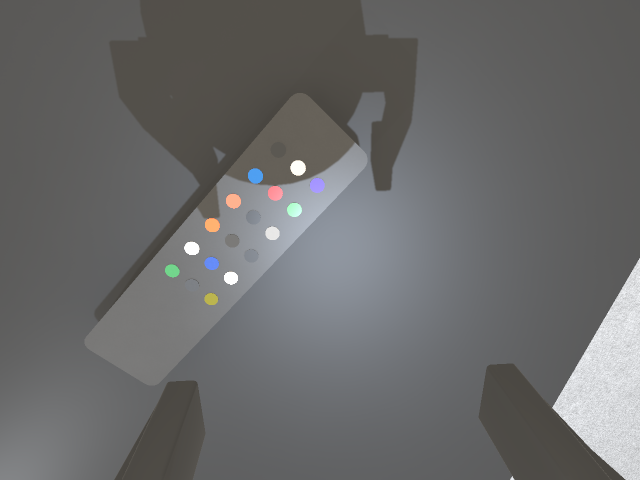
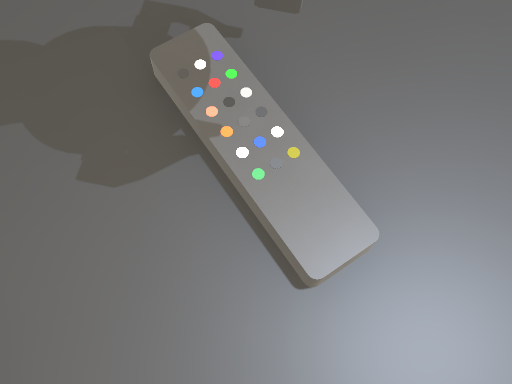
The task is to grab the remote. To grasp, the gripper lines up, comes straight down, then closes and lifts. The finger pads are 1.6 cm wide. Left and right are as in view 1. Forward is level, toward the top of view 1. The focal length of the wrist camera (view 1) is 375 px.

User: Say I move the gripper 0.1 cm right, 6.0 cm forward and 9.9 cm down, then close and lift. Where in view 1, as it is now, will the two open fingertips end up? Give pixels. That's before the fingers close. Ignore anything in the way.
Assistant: (241, 141) and (405, 138)

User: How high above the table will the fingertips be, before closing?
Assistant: 1.4 cm

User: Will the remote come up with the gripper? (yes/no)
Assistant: no

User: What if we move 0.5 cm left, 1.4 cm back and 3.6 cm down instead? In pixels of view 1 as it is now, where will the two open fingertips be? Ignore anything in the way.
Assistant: (215, 364) and (418, 354)

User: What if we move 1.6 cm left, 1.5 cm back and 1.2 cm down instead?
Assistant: (164, 417) and (407, 403)

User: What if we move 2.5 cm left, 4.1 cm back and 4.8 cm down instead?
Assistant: (178, 399) and (358, 389)

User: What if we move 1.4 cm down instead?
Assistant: (213, 373) and (460, 360)
